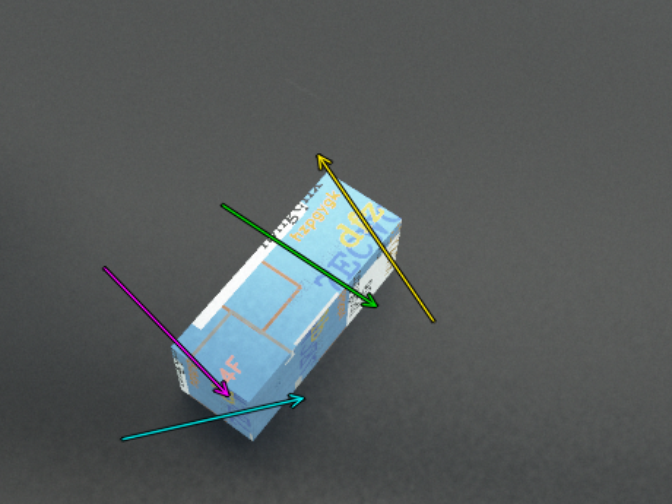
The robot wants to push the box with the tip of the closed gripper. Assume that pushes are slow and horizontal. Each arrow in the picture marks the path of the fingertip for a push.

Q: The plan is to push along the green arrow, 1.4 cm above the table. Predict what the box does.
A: It slides, and turns clockwise by about 65° (seen from above).
